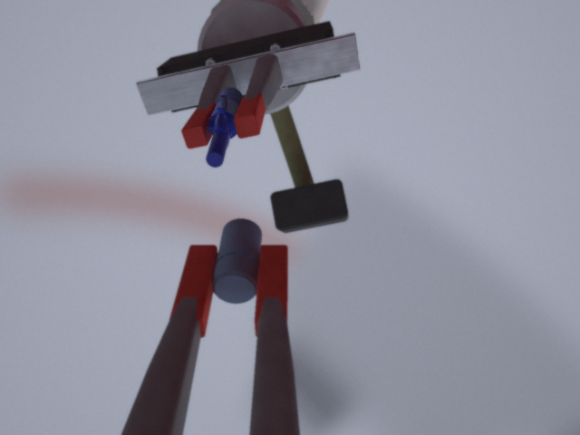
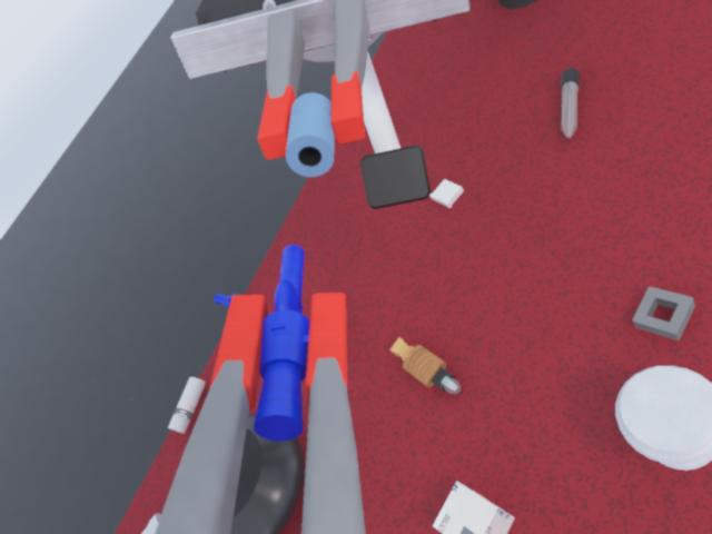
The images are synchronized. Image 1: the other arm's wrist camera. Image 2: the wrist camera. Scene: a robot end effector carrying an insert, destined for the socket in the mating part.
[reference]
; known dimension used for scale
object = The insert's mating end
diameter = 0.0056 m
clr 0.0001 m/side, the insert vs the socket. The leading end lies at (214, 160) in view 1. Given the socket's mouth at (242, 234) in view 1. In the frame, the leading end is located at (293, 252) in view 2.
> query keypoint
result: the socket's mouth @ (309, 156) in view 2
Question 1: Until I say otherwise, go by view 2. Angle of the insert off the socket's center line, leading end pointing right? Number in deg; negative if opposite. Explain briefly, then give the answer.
Leading end at (293, 252)
50 mm back along its center line: (278, 423)
If it were straight, that would be at (278, 423)
The difference has a component of 0.0 px right
At about 5.16 px/mm, that's 0.0 / 5.16 = 0.0 mm
Its rear end leans asin(0.0 / 50) = 0° that way
Answer: 0

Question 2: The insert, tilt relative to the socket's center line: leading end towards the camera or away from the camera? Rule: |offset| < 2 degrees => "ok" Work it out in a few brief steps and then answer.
Leading end at (293, 252)
50 mm back along its center line: (278, 423)
If it were straight, that would be at (278, 423)
The difference has a component of 0.0 px towards the camera
At about 2.72 px/mm, that's 0.0 / 2.72 = 0.0 mm
Its rear end leans asin(0.0 / 50) = 0° that way
Answer: ok

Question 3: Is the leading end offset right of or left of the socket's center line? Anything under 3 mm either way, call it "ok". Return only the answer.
ok

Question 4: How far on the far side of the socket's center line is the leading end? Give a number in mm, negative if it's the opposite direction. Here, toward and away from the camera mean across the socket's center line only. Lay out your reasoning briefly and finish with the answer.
View 2: leading end at (293, 252), socket at (309, 156)
View 1: leading end at (214, 160), socket at (242, 234)
Let g be the gap along the axis, d the offset away from view 2's camera, and s the offset to the right in view 2
s ≈ -2.2 mm
In view 2 it looks 24.8 mm out along the axis: 0.53 g + 0.85 d + 0.01 s = 24.8
In view 1 it looks -11.8 mm across the axis (right is positive): -0.5 d + 0.86 s = -11.8
Solving: g = 15.1 mm, d = 19.8 mm
Answer: 19.8
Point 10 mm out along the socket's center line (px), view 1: (244, 215)
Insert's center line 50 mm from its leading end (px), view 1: (231, 99)
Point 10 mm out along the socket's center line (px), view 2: (308, 178)
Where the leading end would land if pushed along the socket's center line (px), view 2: (296, 215)
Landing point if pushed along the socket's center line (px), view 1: (207, 186)
